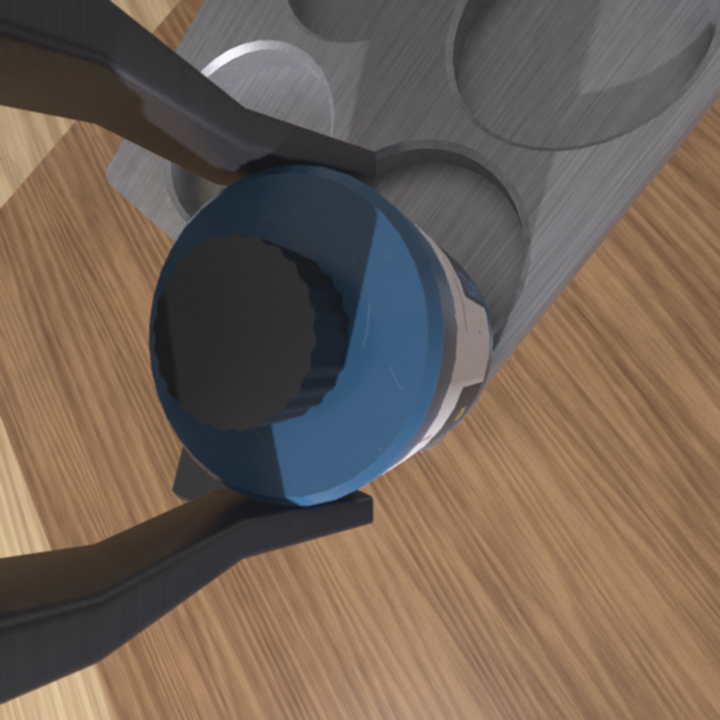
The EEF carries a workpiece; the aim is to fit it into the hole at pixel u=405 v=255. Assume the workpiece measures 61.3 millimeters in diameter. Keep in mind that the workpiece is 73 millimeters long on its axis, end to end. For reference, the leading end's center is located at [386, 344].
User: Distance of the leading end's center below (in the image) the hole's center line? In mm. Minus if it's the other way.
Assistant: +28.2

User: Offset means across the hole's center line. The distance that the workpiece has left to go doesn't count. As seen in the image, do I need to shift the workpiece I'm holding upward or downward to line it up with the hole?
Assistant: upward

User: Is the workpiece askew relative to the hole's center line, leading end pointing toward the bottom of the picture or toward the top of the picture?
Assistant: Up

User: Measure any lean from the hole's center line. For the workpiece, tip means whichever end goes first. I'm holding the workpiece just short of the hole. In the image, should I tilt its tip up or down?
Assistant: Down

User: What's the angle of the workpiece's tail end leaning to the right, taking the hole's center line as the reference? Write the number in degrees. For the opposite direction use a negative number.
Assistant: -1

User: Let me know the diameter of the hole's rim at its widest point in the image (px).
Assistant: 232 px

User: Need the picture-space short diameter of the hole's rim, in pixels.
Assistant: 208 px

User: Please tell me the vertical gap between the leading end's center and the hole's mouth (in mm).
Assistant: 7.5 mm

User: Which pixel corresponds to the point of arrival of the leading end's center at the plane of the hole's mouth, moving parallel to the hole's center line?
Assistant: [394, 346]

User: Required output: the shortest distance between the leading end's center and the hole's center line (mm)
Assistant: 28.4 mm
